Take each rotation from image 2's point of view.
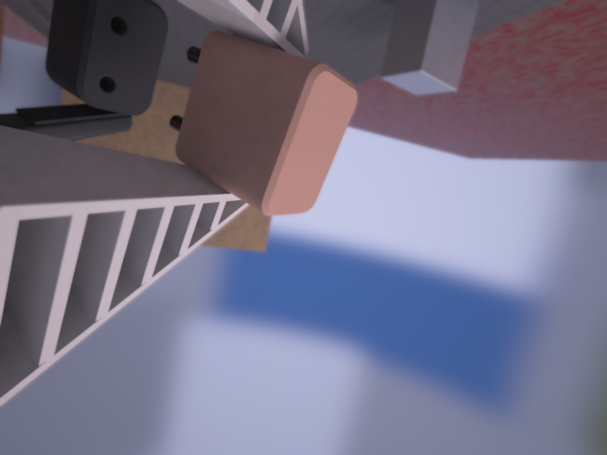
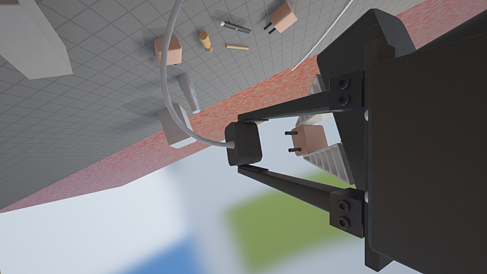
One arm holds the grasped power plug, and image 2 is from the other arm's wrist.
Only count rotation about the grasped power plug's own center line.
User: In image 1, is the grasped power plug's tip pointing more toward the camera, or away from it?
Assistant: Away
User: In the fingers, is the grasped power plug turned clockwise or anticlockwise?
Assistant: Clockwise
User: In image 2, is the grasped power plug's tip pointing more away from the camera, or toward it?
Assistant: Toward
